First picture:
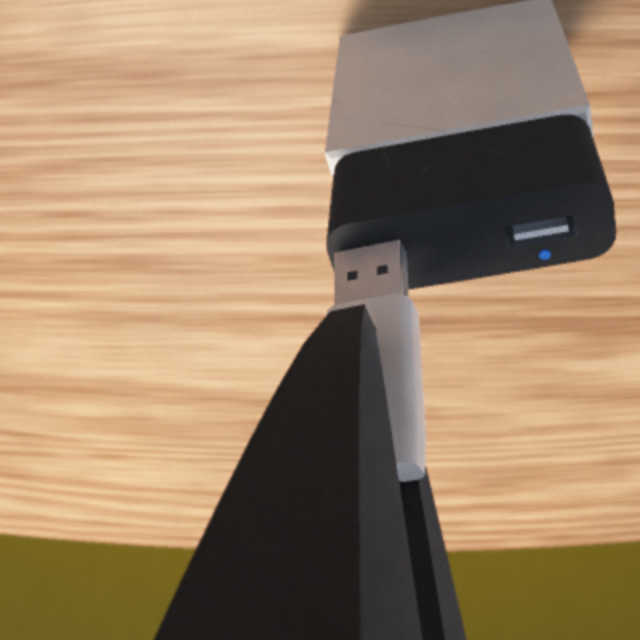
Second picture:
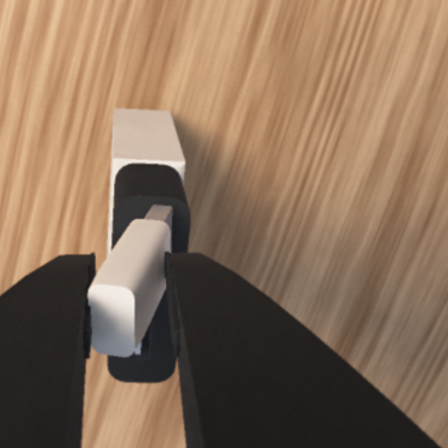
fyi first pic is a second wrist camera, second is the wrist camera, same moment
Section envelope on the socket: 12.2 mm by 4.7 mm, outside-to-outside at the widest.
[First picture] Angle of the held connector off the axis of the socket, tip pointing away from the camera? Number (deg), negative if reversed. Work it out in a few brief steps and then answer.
Tip at (370, 252)
10 mm back along its center line: (371, 300)
If it were straight, that would be at (368, 290)
The difference has a component of 12.1 px away from the camera
At about 4.45 px/mm, that's 12.1 / 4.45 = 2.7 mm
Its rear end leans asin(2.7 / 10) = 16° that way, so its tip points toward the camera
=> -16
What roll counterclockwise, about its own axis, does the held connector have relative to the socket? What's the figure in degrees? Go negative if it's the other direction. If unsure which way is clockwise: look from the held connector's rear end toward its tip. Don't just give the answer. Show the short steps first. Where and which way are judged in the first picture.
Across its tip, its midline runs from (337, 258) to (403, 245)
Matched to the socket, that would run from (337, 257) to (404, 247)
So it's rolled about 4° counterclockwise
=> 4
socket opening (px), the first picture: (541, 231)
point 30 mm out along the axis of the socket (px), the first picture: (565, 355)
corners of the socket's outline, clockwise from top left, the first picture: (505, 227), (574, 215), (576, 235), (508, 247)
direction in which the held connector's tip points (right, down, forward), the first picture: [-0.03, -0.78, 0.62]
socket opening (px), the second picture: (142, 340)
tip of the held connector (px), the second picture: (162, 230)
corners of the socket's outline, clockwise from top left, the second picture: (134, 318), (153, 319), (150, 360), (131, 360)
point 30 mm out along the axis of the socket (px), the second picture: (148, 419)
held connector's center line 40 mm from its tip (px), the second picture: (113, 317)
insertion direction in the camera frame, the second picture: [-0.04, -0.40, 0.91]
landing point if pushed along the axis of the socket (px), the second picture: (162, 228)
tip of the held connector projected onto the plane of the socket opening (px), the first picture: (370, 249)
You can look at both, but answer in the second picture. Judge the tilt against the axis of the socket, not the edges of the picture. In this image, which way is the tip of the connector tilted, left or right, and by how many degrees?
Right, 15 degrees
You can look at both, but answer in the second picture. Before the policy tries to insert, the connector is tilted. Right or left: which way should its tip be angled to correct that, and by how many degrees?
Left, 15 degrees
